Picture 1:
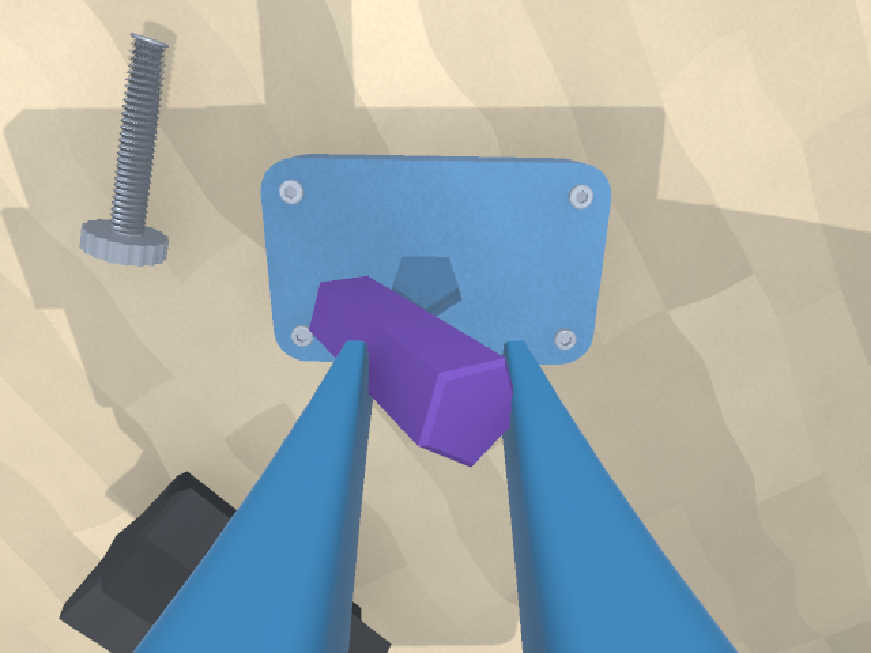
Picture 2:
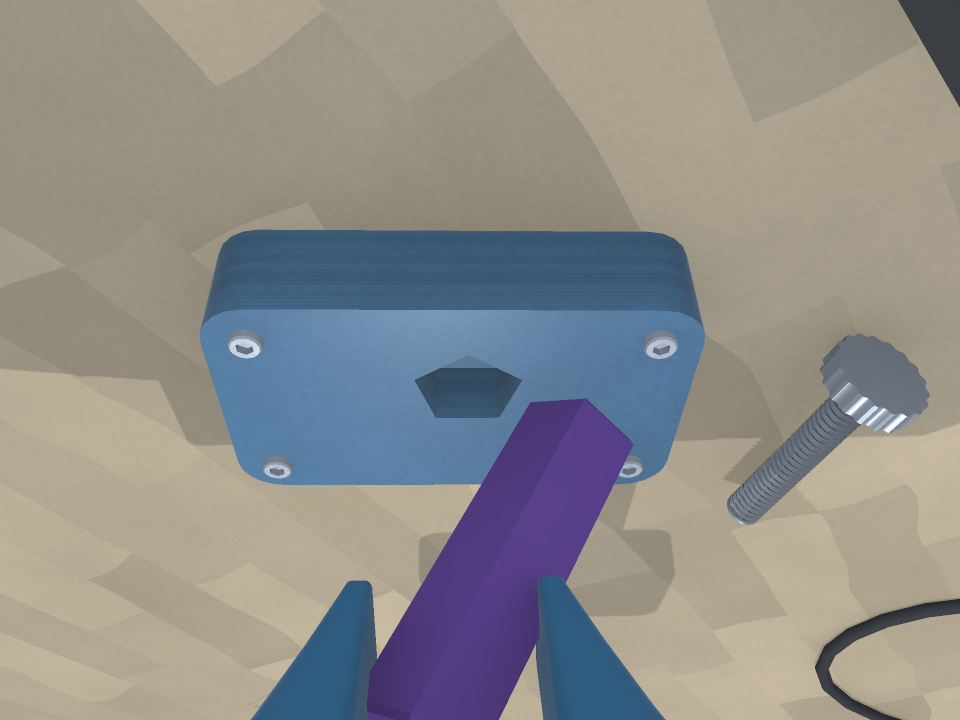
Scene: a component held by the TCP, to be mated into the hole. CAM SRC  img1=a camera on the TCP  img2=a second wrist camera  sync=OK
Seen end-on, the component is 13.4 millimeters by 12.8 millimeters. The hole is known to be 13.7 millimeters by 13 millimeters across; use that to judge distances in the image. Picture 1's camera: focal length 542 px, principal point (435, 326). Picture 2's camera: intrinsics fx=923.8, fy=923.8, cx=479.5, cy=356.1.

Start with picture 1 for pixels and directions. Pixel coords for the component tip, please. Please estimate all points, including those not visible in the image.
(344, 310)

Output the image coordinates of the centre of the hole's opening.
(425, 287)

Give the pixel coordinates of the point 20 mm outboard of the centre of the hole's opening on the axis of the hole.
(424, 326)

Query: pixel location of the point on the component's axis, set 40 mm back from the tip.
(468, 409)

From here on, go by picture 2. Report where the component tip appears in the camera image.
(581, 429)

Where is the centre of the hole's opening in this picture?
(468, 390)

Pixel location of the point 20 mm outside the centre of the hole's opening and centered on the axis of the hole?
(469, 528)

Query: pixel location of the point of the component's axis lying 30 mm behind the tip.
(467, 641)

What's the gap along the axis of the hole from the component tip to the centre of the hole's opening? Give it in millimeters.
7.5 mm

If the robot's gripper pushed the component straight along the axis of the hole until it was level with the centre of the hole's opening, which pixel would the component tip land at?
(576, 381)

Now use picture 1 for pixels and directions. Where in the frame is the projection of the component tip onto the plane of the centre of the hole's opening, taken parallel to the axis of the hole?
(350, 296)

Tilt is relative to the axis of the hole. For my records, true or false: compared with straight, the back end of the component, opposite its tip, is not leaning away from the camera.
True

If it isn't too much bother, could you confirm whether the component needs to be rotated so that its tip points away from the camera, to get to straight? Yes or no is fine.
No

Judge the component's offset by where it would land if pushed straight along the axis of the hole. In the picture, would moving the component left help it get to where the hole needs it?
No

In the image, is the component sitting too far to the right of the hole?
No

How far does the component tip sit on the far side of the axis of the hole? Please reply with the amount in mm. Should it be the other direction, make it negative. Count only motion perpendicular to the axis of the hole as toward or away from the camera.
5.3

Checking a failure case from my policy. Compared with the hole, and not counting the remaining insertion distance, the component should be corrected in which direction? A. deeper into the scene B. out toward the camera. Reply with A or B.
B

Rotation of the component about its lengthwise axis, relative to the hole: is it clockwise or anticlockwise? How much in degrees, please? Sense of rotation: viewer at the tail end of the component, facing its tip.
anticlockwise, 1°

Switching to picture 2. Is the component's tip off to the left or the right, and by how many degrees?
The right, 28°

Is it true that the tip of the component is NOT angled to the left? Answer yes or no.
yes
